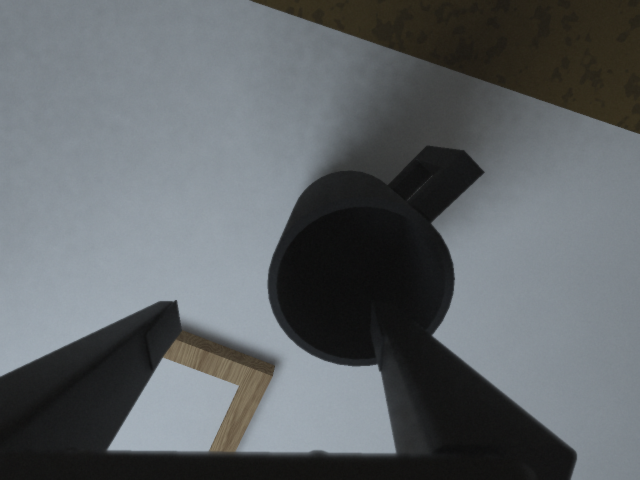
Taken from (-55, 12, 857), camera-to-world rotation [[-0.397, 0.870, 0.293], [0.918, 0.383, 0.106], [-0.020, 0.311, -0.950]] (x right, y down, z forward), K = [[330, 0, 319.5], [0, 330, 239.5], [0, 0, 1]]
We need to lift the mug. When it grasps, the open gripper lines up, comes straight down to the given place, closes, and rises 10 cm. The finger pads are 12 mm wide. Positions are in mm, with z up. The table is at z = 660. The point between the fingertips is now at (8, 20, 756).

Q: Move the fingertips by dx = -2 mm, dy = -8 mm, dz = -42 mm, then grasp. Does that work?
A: Yes

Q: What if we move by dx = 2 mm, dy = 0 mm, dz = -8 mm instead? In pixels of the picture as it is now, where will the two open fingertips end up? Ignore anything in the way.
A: (185, 309) and (364, 309)

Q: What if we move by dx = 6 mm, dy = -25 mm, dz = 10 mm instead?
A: (88, 318) and (296, 318)

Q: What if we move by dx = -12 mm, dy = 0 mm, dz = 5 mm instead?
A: (182, 295) and (389, 295)

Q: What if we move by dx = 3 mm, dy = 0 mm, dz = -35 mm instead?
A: (210, 280) and (357, 280)

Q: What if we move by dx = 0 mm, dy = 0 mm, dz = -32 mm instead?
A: (210, 277) and (361, 277)

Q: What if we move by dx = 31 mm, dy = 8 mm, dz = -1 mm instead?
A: (179, 386) and (354, 387)

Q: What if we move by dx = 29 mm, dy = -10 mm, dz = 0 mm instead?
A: (133, 369) and (312, 370)
